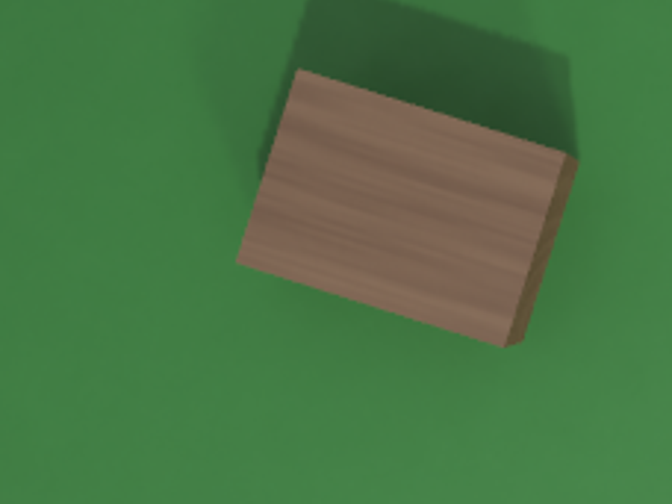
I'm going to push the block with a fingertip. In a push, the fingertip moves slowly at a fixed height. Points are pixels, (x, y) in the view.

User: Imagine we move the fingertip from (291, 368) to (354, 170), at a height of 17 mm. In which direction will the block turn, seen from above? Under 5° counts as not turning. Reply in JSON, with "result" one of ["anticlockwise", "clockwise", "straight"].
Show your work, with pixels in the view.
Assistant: In the view, it goes mostly up.
The center of mass is at (414, 210). Projected to the push's height, it's at (406, 209).
The push's line passes left of the center of mass.
Pushing up, left of the center of mass, turns it clockwise.
Answer: {"result": "clockwise"}
